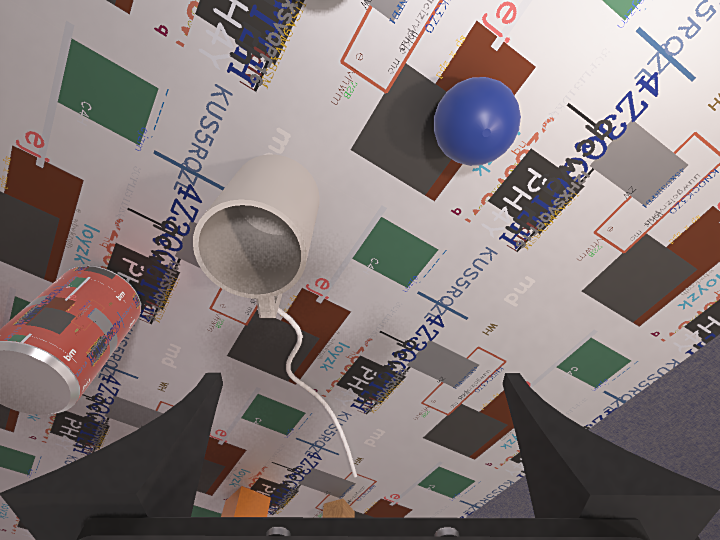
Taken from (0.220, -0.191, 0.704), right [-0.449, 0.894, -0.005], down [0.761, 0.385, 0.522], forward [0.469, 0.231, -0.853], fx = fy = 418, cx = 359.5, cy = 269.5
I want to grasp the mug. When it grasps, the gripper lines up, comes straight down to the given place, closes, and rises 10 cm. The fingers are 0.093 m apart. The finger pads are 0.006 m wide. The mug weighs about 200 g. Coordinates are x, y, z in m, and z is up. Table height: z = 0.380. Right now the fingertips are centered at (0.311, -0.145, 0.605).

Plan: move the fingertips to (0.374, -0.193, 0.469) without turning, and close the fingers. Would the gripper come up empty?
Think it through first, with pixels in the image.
Open fingertips: (181, 260) and (323, 260)
Their height above the table: 0.089 m
Way in: clear.
The fingers overlap it by 0.004 m from their tips.
Width at the pads: 0.069 m
Once gripped, the pads press on it head-on.
Weight: about 200 g
Center of mass: (267, 226), 0.007 m horizontally from the middle of where it's gripped
The pads can hold that.
Answer: No.
